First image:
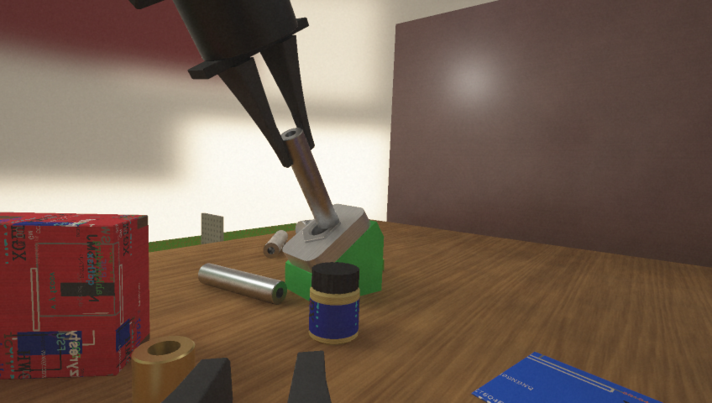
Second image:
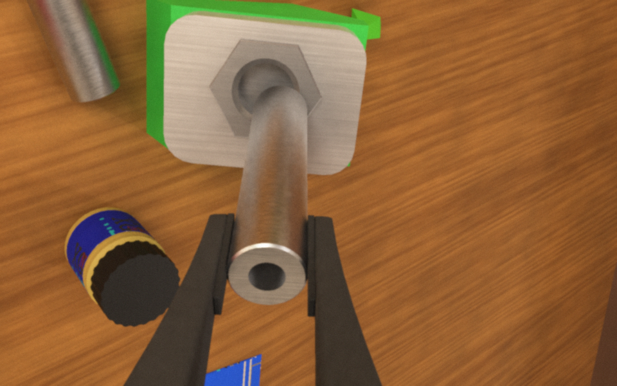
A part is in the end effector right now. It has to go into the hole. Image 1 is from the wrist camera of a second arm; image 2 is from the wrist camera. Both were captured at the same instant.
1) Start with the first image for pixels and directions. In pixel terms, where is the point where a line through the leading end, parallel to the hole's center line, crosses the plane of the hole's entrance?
[328, 223]
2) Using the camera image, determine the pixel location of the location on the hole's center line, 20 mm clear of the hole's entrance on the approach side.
[310, 208]
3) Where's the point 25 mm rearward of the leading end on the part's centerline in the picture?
[318, 199]
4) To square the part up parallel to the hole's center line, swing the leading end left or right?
right
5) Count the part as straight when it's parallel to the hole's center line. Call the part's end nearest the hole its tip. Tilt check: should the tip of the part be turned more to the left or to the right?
right
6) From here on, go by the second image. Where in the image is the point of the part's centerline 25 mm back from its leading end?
[277, 145]
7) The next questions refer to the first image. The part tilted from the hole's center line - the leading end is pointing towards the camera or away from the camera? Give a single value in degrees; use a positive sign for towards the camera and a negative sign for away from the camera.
-10
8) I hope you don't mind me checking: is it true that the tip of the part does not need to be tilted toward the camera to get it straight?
No
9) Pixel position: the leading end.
[327, 221]
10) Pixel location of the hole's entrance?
[320, 226]
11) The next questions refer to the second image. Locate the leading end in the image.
[280, 110]
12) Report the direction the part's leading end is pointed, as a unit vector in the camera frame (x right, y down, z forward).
[-0.01, -0.56, 0.83]
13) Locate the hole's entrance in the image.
[265, 92]
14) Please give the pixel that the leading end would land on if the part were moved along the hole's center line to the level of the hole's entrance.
[280, 109]
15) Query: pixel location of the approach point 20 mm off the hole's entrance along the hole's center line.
[262, 106]
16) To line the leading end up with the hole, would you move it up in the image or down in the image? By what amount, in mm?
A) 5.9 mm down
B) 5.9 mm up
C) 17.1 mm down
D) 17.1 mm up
B
